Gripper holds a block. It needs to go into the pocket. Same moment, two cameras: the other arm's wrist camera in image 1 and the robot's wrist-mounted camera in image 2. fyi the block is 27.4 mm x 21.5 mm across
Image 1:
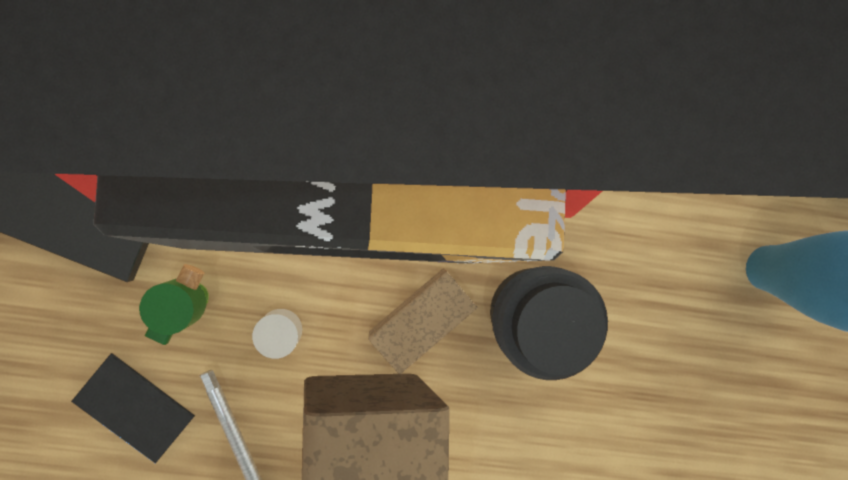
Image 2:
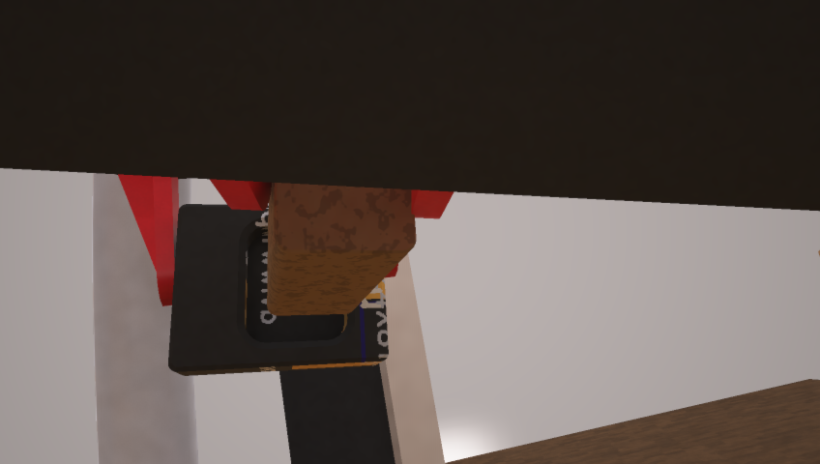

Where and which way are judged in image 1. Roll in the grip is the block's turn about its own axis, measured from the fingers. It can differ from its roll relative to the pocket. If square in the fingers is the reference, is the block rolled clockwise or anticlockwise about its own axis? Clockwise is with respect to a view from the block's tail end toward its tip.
Anticlockwise
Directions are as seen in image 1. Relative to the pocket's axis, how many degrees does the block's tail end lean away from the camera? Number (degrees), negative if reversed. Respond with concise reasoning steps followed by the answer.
Tip at (369, 390)
10 mm back along its center line: (368, 450)
If it were straight, that would be at (366, 451)
The difference has a component of 0.3 px further from the camera
At about 1.91 px/mm, that's 0.3 / 1.91 = 0.2 mm
Its tail end leans asin(0.2 / 10) = 1° that way, so its tip points nearer to the camera
Answer: +1
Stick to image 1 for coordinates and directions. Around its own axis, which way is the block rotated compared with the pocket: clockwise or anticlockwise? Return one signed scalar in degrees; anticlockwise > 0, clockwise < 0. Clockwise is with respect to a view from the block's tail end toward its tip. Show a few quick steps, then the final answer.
Across its tip, its midline runs from (303, 392) to (432, 388)
Matched to the pocket, that would run from (303, 392) to (432, 388)
So it's rolled about 0°
Answer: 0
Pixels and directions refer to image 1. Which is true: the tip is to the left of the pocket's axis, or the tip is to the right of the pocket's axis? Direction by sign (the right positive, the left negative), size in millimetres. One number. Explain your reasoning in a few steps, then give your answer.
Tip at (369, 390), pocket at (360, 254)
Gap along the axis ≈ 22.6 mm
Pushed straight in, it lands at (376, 255)
Its miss has a component of 16.1 px to the right
Scale that way ≈ 5.95 px/mm
Offset = 16.1 / 5.95 = 2.7 mm
Answer: +2.7
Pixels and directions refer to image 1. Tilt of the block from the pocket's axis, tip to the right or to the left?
Left
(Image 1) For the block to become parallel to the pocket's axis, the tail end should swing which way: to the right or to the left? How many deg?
2° left
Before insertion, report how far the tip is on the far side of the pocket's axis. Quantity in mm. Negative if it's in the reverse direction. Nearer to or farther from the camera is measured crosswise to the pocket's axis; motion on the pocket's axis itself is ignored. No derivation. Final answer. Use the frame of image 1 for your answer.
+0.9
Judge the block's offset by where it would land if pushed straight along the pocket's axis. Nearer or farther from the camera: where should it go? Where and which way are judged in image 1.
nearer
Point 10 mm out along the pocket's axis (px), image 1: (357, 314)
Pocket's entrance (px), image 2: (297, 280)
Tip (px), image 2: (311, 261)
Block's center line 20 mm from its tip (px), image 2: (319, 238)
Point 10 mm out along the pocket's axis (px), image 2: (298, 271)
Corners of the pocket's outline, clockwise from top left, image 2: (246, 223), (345, 224), (348, 338), (243, 342)
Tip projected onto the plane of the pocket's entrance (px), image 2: (306, 281)
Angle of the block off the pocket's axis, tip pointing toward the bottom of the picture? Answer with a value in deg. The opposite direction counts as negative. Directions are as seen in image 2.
-1
